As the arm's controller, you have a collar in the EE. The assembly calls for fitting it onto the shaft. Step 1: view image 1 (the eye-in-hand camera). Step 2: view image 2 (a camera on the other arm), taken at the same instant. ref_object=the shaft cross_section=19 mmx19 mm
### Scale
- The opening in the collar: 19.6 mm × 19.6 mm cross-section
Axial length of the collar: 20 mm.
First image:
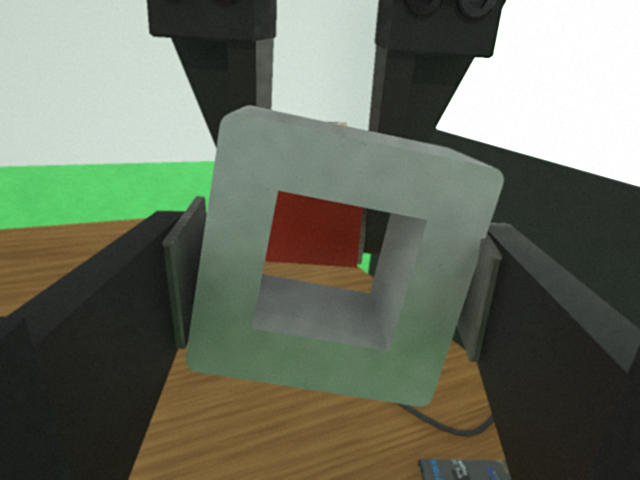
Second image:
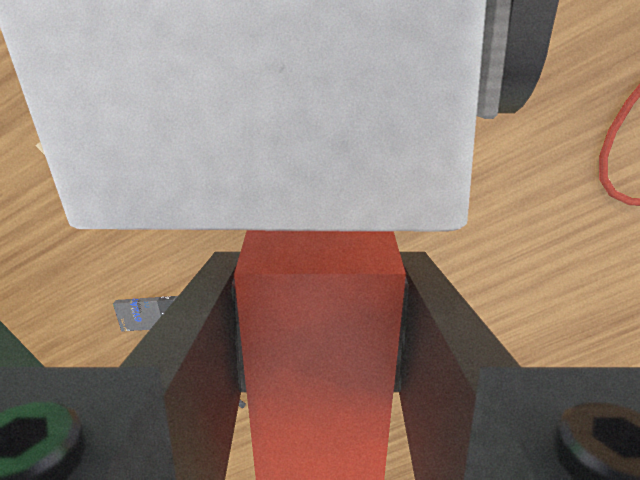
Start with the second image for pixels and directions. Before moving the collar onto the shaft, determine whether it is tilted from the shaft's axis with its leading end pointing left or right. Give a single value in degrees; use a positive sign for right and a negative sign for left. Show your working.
Leading end at (292, 161)
10 mm back along its center line: (283, 72)
If it were straight, that would be at (290, 72)
The difference has a component of 6.2 px left
At about 9.28 px/mm, that's 6.2 / 9.28 = 0.7 mm
Its tail end leans asin(0.7 / 10) = 4° that way, so its leading end points right
Answer: 4
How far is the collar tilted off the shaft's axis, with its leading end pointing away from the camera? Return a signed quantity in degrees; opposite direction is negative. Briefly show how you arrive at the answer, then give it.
If it were straight, the collar would be seen about 70° from end-on
It's seen about 71° from end-on
Its tail end leans 71 - 70 = 1° away from the camera, so its leading end points toward the camera
Answer: -1
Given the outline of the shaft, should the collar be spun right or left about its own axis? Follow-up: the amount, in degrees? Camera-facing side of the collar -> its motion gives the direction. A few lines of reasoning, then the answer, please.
Across its leading end, its midline runs from (150, 163) to (449, 158)
Matched to the shaft, that would run from (141, 171) to (446, 151)
So it's rolled about 8° left
Answer: Right, 8°
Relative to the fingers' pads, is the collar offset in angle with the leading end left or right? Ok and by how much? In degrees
Right, 4°
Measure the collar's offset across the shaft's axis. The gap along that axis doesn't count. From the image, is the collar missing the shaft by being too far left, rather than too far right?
Yes
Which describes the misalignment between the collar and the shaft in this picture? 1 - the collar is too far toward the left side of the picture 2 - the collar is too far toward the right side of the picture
1
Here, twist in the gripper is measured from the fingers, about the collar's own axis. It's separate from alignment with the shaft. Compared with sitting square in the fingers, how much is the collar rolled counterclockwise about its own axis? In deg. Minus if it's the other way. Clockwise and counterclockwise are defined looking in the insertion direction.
-10
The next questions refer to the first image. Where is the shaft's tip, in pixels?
(311, 217)
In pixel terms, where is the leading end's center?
(328, 232)
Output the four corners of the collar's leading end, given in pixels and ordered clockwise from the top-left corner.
(240, 103), (458, 149), (401, 340), (208, 307)
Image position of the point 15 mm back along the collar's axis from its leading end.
(334, 263)
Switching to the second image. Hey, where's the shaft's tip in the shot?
(319, 233)
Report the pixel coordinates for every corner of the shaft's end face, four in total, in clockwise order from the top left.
(254, 201), (385, 201), (405, 274), (234, 274)
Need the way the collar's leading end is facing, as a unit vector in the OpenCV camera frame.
[0.07, 0.88, 0.47]
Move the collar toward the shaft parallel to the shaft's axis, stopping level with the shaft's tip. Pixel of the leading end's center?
(294, 233)
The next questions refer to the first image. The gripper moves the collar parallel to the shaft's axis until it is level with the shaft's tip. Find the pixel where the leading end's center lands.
(328, 218)
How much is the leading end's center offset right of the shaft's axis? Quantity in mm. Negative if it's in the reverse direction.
3.2
